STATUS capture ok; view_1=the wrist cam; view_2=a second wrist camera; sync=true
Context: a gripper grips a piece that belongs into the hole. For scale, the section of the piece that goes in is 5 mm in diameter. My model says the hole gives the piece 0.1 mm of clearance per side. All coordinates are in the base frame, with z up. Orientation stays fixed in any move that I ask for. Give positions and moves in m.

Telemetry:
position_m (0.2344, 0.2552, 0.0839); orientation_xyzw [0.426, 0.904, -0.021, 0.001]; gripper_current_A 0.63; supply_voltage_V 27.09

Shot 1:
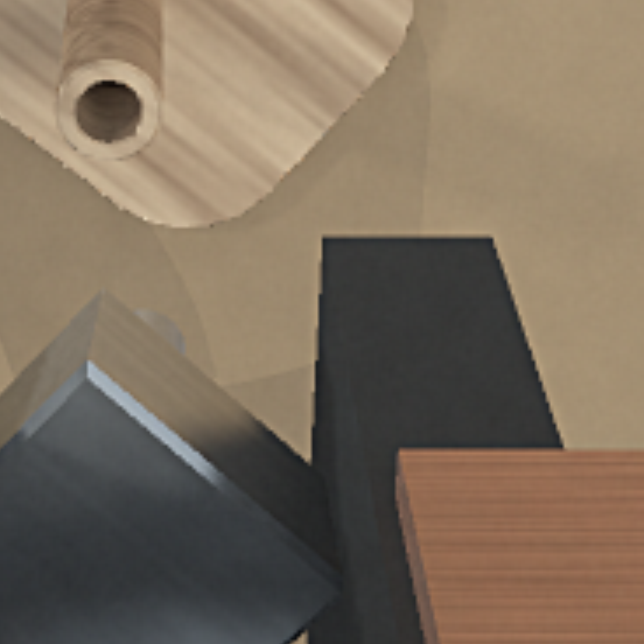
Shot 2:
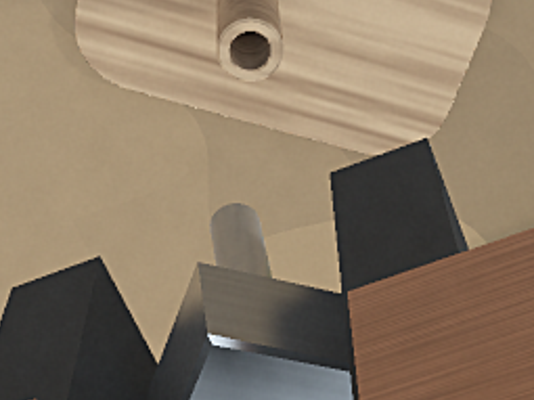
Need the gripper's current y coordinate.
0.2552 m

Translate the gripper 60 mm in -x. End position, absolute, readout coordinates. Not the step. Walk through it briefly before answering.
Now at (0.2344, 0.2552, 0.0839)
Move by (-0.0600, 0.0000, 0.0000)
x: 0.2344 - 0.0600 = 0.1744
y: 0.2552 + 0.0000 = 0.2552
z: 0.0839 + 0.0000 = 0.0839
=> (0.1744, 0.2552, 0.0839)
